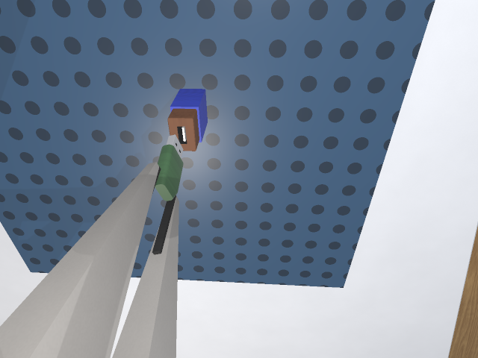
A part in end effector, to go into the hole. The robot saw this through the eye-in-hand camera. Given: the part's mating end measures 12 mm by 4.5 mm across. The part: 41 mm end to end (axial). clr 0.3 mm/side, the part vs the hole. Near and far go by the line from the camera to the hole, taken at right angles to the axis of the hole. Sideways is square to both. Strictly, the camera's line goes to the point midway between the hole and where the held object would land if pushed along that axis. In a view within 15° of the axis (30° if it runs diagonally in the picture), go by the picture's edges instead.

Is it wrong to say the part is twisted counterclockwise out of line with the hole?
No
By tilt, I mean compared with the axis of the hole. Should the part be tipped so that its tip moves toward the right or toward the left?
Its tip should move toward the right.
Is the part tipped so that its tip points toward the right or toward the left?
Its tip points toward the left.
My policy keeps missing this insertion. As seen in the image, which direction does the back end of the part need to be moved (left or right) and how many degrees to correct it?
Left, 6 degrees
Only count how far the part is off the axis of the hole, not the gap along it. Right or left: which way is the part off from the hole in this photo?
It's off to the left.
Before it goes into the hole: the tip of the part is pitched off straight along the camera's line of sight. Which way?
Toward the lens
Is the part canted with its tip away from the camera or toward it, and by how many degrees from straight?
Tip toward the camera, 7°
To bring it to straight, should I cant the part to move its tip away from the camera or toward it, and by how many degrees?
Tip away from the camera, 7°
